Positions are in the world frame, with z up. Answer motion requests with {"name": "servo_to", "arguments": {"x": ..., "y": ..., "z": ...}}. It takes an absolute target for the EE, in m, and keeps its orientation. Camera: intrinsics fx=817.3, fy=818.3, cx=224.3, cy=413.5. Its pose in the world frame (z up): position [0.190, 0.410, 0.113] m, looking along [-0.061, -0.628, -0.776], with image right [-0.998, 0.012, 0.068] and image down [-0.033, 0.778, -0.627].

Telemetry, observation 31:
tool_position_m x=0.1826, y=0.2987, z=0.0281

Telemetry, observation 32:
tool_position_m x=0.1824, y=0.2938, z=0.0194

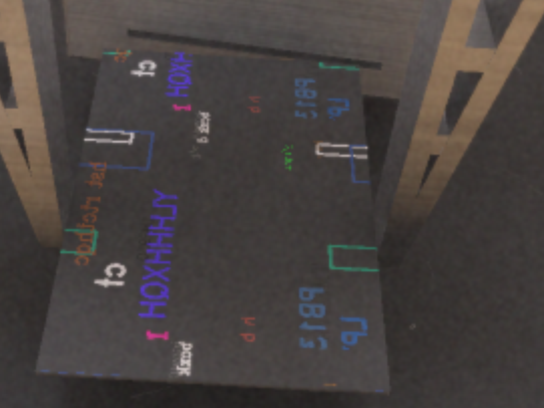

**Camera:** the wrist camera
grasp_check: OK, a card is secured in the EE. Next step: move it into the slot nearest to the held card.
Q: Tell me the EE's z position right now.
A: 0.0194
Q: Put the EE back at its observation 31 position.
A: {"name": "servo_to", "arguments": {"x": 0.1826, "y": 0.2987, "z": 0.0281}}
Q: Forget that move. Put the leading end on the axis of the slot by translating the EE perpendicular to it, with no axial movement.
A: {"name": "servo_to", "arguments": {"x": 0.1781, "y": 0.2944, "z": 0.0205}}
